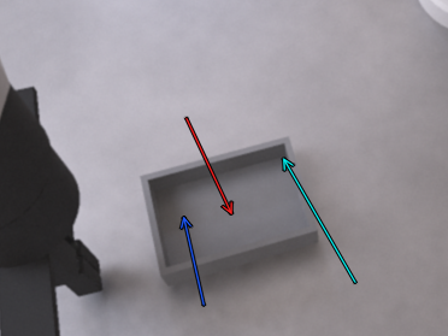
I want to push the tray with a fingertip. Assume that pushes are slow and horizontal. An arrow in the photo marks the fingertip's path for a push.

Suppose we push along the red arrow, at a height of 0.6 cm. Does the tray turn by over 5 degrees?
No
